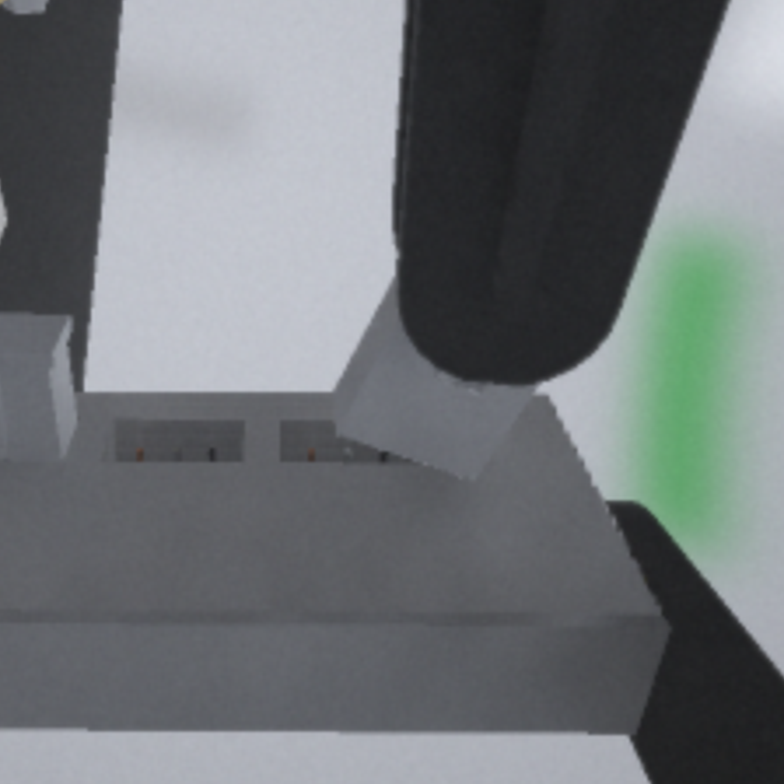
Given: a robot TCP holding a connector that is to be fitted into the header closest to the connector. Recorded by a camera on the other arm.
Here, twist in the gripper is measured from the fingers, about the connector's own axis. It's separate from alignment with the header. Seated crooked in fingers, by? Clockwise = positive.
-5°
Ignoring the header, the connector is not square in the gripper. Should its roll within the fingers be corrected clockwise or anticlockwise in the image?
Clockwise
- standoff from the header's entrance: 4.5 mm
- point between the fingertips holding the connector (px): [476, 326]
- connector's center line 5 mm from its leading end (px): [421, 402]
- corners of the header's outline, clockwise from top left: [279, 419], [412, 420], [423, 463], [279, 462]
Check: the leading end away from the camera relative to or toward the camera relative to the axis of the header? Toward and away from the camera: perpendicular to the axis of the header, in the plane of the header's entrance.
toward
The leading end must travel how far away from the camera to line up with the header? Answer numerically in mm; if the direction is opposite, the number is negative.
3.4
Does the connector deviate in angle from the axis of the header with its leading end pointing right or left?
left
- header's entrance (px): [348, 440]
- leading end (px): [400, 436]
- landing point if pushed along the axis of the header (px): [397, 469]
